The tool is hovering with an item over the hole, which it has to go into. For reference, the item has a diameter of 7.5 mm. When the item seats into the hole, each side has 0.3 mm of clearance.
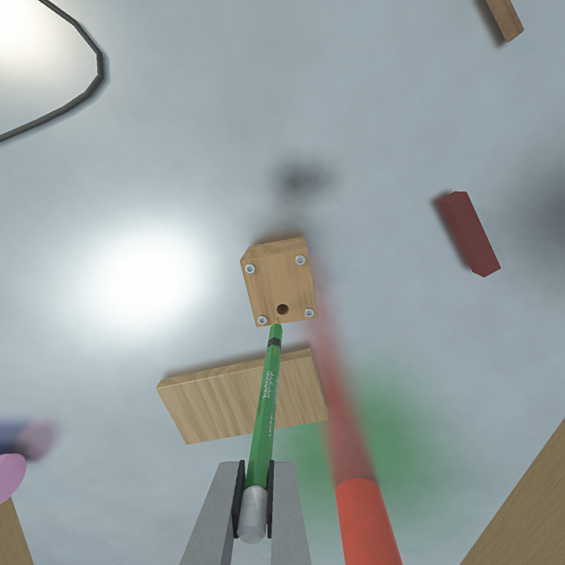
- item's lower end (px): (277, 318)
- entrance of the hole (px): (282, 309)
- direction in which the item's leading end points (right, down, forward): [0.05, -0.40, 0.92]
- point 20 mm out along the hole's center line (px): (282, 325)
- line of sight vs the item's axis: 31.6°
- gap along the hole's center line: 6.0 mm
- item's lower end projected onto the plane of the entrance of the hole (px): (278, 313)
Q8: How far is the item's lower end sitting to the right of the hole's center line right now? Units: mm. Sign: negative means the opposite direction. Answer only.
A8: -2.8
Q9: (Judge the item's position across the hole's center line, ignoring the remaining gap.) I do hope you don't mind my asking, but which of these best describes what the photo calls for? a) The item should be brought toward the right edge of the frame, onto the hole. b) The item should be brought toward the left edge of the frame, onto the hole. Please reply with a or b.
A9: a
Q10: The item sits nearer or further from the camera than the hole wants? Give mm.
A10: Further, 3.0 mm.
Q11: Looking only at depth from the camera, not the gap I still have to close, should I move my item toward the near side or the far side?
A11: Toward the near side.
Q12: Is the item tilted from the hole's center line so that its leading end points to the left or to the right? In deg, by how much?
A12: right, 1.2°
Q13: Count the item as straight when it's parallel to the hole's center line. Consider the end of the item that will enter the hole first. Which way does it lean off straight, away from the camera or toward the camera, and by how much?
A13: Toward the camera, 3.1°
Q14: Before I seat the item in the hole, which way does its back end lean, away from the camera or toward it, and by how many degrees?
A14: Away from the camera, by 3.1 degrees.
